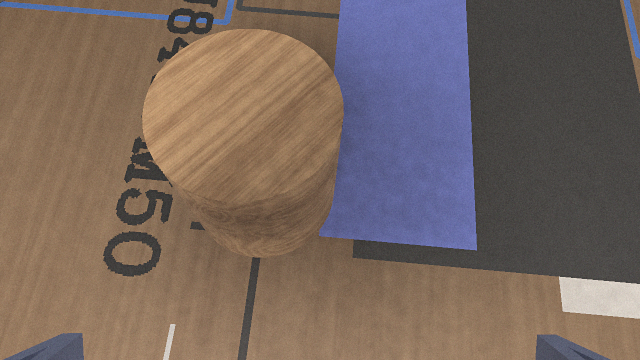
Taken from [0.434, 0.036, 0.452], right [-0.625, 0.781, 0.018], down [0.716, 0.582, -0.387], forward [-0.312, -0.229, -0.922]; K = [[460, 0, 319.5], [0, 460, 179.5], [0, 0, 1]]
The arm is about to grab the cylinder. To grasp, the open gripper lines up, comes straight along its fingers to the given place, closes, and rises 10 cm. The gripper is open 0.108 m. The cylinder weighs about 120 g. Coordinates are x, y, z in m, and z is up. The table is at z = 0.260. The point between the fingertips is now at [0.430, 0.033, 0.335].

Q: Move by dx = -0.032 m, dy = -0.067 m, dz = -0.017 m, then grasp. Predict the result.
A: It's held firmly, and lifts cleanly.
